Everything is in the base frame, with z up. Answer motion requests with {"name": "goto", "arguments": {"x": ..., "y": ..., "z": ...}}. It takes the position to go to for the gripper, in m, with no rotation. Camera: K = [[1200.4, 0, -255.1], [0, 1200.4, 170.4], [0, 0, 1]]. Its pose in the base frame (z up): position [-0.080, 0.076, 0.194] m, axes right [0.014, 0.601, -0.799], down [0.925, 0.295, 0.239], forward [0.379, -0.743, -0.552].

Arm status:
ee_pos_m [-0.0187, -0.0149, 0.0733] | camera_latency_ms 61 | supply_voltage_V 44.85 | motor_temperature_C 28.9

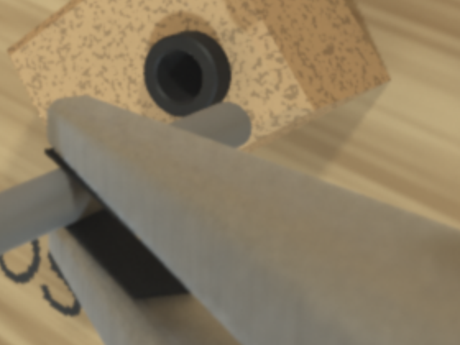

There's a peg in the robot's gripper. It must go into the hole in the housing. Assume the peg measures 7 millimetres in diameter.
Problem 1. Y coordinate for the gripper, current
-0.0149 m

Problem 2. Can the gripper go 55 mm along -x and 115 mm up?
{"name": "goto", "arguments": {"x": -0.0737, "y": -0.0149, "z": 0.1883}}

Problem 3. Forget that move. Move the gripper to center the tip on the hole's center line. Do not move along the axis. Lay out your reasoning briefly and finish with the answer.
Now at [-0.0187, -0.0149, 0.0733]
Move by [-0.0005, -0.0171, 0.0000]
x: -0.0187 - 0.0005 = -0.0192
y: -0.0149 - 0.0171 = -0.0320
z: 0.0733 + 0.0000 = 0.0733
=> {"name": "goto", "arguments": {"x": -0.0192, "y": -0.0320, "z": 0.0733}}
